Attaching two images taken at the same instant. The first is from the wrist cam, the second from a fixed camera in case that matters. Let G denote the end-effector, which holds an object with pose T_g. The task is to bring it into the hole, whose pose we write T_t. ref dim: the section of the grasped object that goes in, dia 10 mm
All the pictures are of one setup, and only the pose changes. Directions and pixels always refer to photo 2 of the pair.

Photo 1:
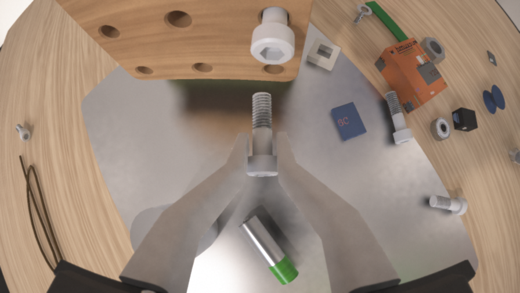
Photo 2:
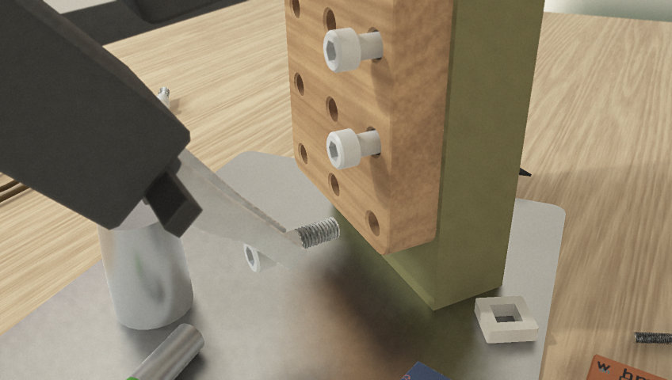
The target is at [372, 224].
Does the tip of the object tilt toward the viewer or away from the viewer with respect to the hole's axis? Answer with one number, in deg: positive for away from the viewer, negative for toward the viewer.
4
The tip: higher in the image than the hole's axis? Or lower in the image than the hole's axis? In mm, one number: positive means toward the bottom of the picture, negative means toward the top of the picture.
-3.5
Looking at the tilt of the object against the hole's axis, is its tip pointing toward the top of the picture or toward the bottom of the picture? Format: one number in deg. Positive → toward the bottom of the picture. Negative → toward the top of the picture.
-3
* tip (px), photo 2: [334, 227]
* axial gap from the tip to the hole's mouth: 16.1 mm

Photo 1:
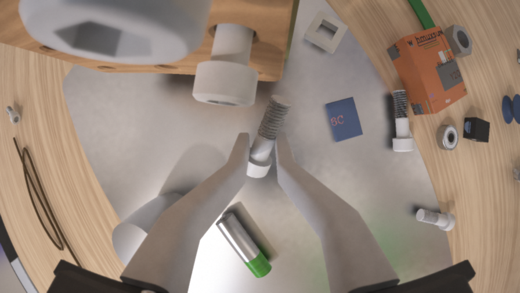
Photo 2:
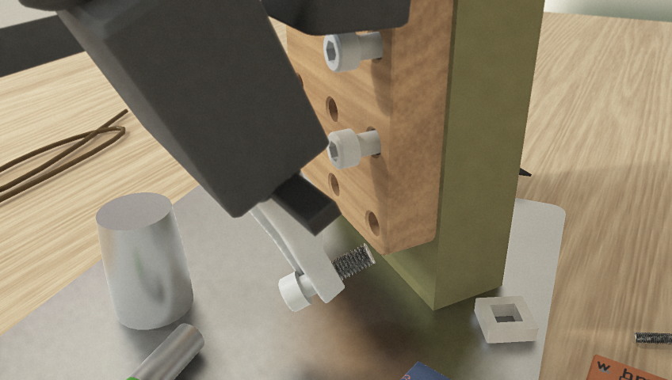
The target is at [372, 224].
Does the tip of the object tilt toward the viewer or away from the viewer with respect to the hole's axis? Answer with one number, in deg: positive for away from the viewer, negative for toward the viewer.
-27
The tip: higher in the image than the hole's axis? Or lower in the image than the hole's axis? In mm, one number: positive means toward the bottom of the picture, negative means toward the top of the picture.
11.6
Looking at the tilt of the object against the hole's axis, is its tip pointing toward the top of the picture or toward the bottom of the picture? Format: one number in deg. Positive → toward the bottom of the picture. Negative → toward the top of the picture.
-11
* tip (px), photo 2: [370, 253]
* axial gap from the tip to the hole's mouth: 9.0 mm

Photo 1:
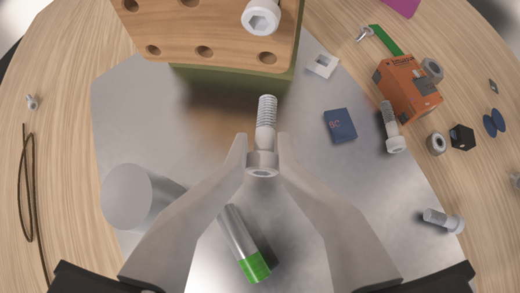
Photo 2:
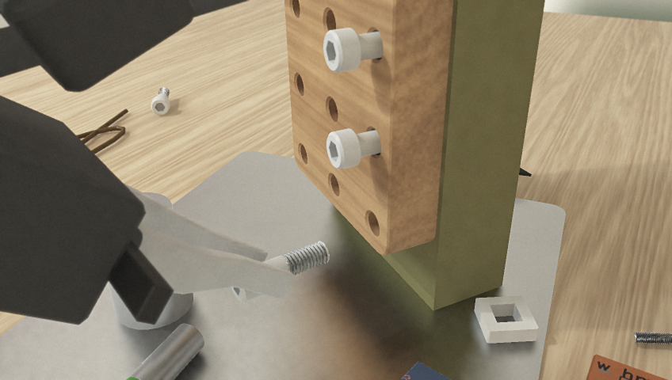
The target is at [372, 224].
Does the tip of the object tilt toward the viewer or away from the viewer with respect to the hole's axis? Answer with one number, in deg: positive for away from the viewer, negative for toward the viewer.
6
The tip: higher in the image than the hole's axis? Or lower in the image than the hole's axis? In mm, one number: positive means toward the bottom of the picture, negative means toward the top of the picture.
5.4
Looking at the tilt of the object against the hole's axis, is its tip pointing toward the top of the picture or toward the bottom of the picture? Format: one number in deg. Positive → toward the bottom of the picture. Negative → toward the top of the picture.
-4
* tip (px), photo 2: [323, 251]
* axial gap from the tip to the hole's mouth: 26.5 mm

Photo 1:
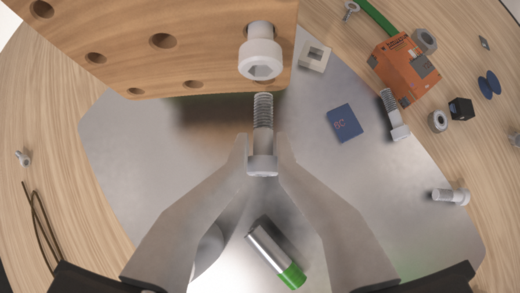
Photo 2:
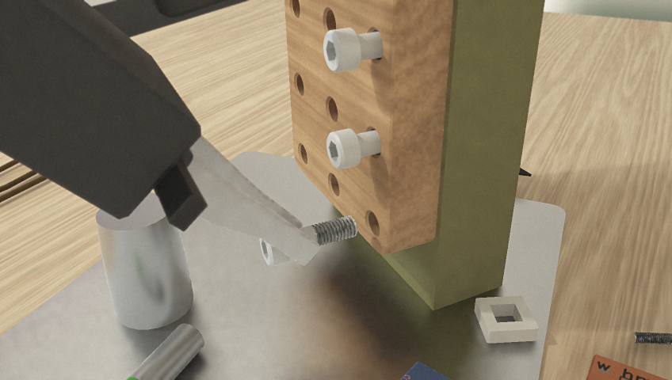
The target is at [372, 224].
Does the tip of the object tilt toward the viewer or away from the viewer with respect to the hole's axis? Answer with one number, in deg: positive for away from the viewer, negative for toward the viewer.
-1
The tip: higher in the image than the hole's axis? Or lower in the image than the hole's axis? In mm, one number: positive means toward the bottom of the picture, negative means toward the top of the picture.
-2.0
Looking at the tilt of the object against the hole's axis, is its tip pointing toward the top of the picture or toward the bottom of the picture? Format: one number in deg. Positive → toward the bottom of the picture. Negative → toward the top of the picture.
1
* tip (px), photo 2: [352, 225]
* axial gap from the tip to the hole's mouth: 9.5 mm

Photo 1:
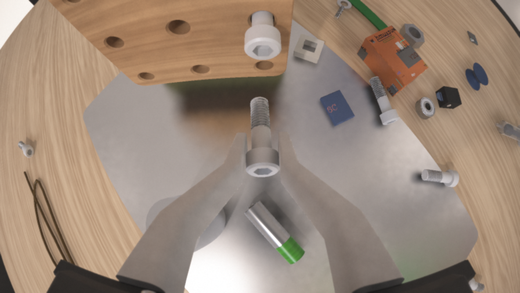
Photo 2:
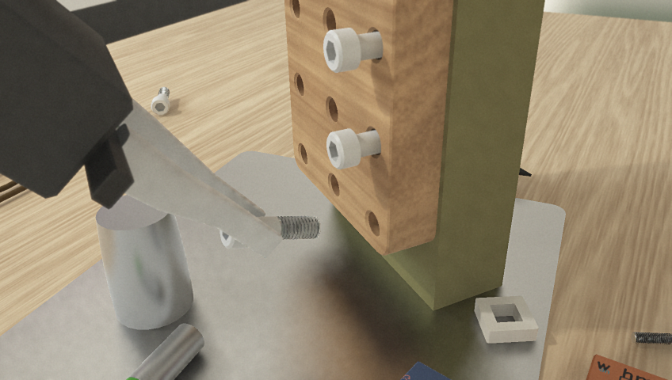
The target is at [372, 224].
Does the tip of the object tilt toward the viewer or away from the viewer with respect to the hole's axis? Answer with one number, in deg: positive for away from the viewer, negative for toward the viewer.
12
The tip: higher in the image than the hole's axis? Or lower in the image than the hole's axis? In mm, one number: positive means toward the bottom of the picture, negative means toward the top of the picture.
-5.6
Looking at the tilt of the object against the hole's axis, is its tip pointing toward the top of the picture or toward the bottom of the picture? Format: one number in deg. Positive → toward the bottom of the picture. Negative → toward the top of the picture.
12
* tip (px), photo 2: [315, 227]
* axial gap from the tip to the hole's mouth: 26.2 mm

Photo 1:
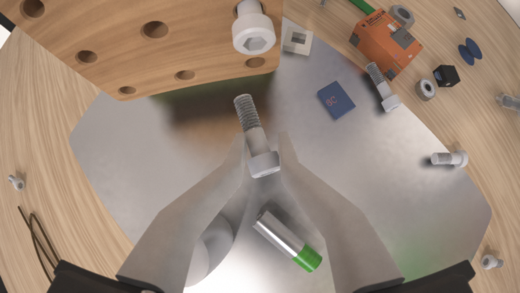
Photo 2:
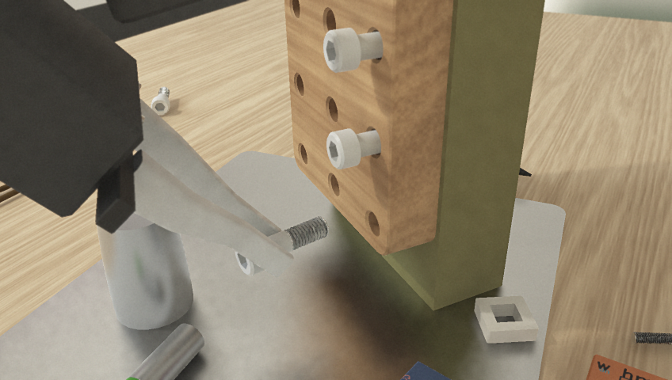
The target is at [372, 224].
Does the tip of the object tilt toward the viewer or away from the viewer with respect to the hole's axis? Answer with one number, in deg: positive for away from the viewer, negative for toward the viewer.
9
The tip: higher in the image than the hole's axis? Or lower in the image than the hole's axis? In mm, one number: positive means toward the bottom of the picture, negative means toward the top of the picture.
-5.3
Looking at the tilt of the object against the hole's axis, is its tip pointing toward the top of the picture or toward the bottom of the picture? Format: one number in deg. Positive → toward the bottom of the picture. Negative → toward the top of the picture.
-6
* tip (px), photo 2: [323, 226]
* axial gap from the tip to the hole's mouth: 19.8 mm
